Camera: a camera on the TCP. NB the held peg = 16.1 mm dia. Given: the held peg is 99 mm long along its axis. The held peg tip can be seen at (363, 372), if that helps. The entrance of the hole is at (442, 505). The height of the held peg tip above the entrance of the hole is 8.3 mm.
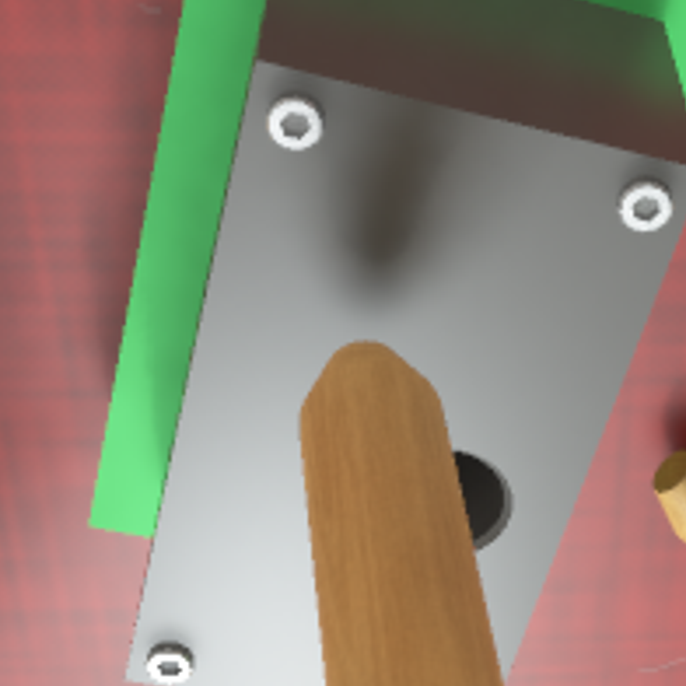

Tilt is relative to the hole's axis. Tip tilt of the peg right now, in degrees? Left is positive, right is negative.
+6.7°
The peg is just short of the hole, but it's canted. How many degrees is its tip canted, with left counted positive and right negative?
+6.7°
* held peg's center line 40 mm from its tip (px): (400, 603)
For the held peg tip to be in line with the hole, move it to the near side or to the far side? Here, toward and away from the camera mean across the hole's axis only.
far side
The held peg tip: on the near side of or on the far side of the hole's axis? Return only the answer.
near side
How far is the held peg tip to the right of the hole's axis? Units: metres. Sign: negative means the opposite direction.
-0.0097
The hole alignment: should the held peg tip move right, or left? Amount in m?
right, 0.0097 m
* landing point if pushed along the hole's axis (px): (365, 332)
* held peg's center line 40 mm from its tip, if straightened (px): (352, 607)
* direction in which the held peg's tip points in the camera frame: [-0.17, -0.59, 0.79]
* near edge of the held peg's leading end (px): (363, 340)
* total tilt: 6.7°
